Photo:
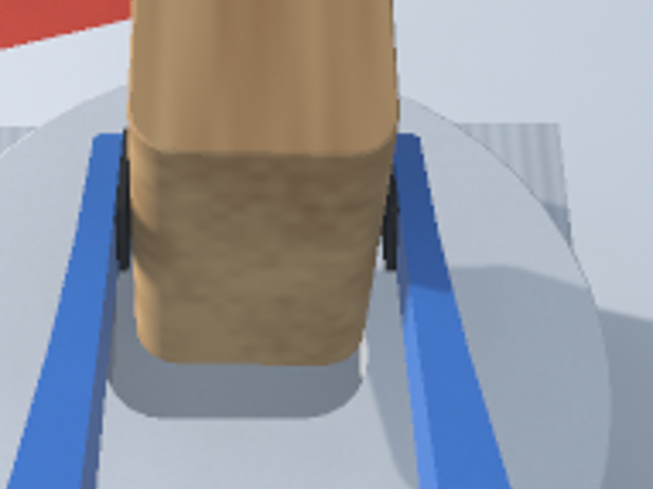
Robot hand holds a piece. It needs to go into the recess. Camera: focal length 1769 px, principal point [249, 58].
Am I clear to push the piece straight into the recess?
No. Swing the piece's back end 5 degrees towards the camera, pivoting on its tip. Shift the piece 0.0017 m left. Then push it straight in.
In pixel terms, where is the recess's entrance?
[235, 295]
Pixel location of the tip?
[250, 265]
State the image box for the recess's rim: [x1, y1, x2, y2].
[101, 181, 370, 419]
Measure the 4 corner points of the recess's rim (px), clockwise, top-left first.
[111, 182], [359, 181], [370, 418], [101, 419]
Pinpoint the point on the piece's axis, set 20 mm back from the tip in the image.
[256, 162]
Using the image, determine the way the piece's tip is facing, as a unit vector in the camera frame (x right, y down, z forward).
[-0.03, 0.61, 0.79]
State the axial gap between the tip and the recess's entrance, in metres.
0.0081
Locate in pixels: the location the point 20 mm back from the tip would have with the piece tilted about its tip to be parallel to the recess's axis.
[250, 177]
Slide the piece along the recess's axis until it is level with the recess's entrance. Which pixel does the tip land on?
[250, 297]
